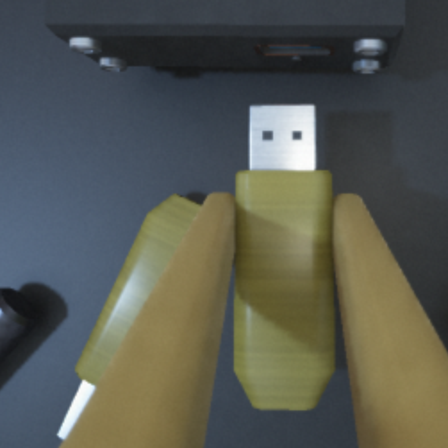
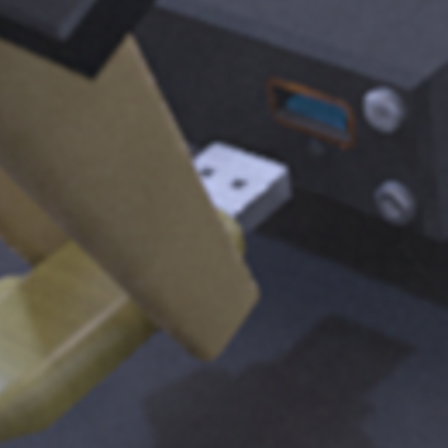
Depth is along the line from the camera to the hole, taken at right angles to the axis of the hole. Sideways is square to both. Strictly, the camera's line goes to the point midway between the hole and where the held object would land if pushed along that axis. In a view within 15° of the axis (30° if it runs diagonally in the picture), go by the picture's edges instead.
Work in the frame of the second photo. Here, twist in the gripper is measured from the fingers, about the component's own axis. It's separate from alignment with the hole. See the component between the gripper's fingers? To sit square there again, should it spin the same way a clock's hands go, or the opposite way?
It should spin the same way as a clock's hands, by 5°.

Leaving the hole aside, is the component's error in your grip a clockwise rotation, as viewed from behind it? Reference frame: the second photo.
No

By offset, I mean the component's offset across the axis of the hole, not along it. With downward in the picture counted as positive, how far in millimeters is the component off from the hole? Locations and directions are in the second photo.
+1.5 mm

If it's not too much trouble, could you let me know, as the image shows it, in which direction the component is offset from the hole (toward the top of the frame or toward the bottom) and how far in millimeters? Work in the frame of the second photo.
Toward the bottom of the frame, 1.5 mm

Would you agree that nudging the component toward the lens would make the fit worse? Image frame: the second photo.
No

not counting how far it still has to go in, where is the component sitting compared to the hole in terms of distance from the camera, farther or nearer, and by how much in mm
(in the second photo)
farther, 4.3 mm

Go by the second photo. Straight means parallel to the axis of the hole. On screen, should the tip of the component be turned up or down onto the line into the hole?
down

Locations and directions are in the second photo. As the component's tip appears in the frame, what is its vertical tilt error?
Tip tilted up

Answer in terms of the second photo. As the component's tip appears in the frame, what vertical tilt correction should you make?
Tip tilted down
